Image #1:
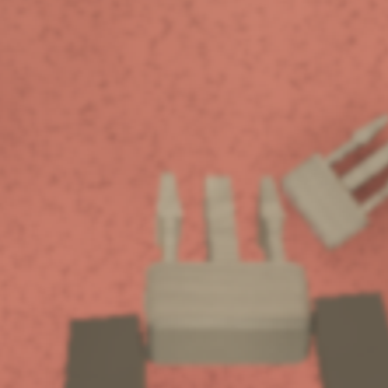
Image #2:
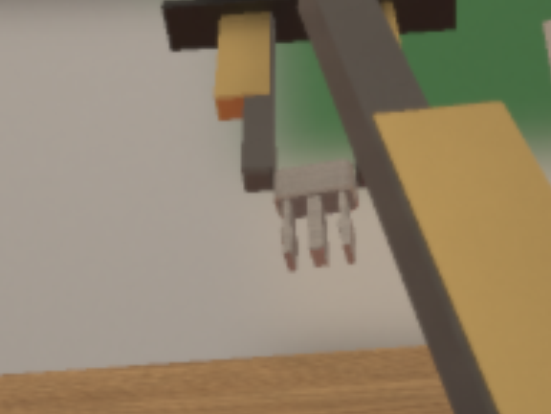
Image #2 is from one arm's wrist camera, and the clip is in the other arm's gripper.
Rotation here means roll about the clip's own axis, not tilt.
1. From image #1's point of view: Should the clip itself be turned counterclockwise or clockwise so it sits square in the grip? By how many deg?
Counterclockwise, 8°
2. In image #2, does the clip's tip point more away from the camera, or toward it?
Toward
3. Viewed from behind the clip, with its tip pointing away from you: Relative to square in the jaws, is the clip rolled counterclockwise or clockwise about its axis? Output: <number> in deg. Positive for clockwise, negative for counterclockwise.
8
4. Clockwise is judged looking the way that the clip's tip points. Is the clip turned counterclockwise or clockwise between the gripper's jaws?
Clockwise
